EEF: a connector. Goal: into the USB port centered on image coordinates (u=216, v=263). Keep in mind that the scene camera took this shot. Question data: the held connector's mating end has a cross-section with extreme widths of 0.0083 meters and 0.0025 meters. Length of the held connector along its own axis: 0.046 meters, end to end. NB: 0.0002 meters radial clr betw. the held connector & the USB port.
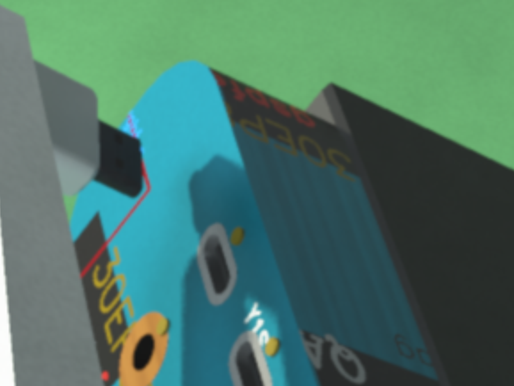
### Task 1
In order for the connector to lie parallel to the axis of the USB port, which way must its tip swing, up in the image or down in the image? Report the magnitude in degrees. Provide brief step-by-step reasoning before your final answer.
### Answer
Tip at (137, 169)
10 mm back along its center line: (61, 132)
If it were straight, that would be at (59, 137)
The difference has a component of 4.9 px up in the image
At about 9.28 px/mm, that's 4.9 / 9.28 = 0.5 mm
Its tail end leans asin(0.5 / 10) = 3° that way, so its tip points down in the image
Answer: up, 3°

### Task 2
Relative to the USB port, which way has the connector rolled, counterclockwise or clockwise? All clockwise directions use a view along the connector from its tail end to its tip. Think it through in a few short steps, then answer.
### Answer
Across its tip, its midline runs from (130, 175) to (143, 163)
Matched to the USB port, that would run from (130, 177) to (143, 161)
So it's rolled about 11° clockwise
Answer: clockwise

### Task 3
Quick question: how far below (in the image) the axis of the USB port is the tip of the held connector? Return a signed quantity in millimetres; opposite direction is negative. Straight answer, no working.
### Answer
-6.4

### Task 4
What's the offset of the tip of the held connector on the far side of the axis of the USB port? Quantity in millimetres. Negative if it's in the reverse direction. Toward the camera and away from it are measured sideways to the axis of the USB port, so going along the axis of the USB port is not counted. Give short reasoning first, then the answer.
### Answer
Tip at (137, 169), USB port at (216, 263)
Gap along the axis ≈ 6.5 mm
Pushed straight in, it lands at (185, 189)
Its miss has a component of 56.6 px away from the camera
Scale that way ≈ 4.52 px/mm
Offset = 56.6 / 4.52 = 12.5 mm
Answer: 12.5
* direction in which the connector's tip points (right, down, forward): [0.72, 0.32, 0.61]
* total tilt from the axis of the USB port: 3°
